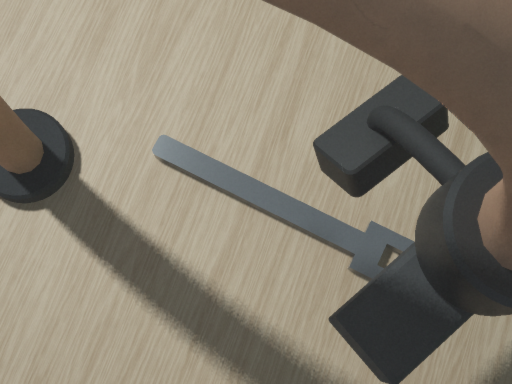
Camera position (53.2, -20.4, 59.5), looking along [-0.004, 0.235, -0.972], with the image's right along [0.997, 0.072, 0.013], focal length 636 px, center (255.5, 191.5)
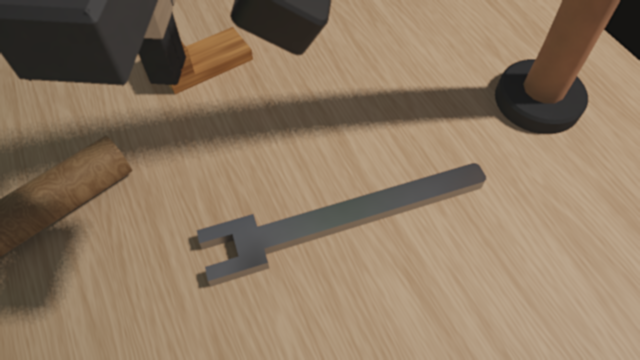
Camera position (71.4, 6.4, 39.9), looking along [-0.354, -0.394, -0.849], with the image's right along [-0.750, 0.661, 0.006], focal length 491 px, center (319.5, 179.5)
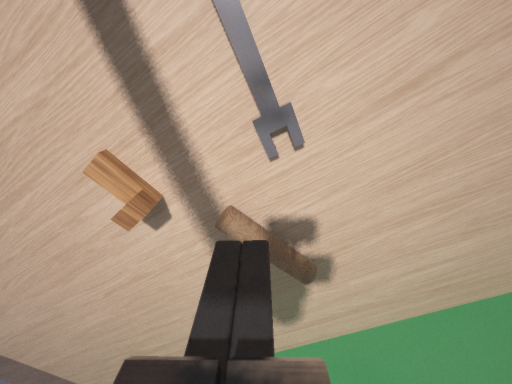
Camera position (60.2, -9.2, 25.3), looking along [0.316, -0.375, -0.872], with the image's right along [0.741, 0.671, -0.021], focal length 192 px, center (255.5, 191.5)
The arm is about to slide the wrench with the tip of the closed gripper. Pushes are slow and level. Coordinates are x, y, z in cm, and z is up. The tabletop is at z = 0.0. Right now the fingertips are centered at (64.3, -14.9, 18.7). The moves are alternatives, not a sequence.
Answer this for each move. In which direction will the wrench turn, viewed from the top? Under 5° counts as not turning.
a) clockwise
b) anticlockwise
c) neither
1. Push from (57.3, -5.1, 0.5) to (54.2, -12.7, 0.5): b
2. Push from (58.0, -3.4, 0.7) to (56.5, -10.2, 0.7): a
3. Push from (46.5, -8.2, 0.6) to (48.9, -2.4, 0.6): a
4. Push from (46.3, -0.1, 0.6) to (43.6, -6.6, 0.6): b
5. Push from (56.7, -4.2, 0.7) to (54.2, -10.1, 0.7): b
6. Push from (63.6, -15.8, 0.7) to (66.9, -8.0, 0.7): b
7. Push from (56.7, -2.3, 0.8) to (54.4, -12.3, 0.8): b
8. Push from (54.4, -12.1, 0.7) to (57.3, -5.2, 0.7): a
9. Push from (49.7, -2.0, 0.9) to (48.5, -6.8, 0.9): b
